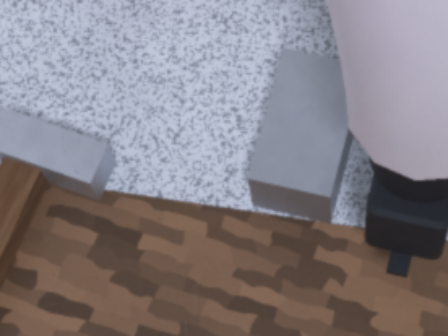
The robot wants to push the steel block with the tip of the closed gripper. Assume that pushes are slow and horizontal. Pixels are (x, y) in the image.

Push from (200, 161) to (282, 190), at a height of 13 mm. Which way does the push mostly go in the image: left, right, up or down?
right

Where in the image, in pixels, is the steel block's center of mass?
(307, 137)

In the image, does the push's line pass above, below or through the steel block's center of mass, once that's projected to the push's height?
Below it

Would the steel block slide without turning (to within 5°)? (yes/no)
no
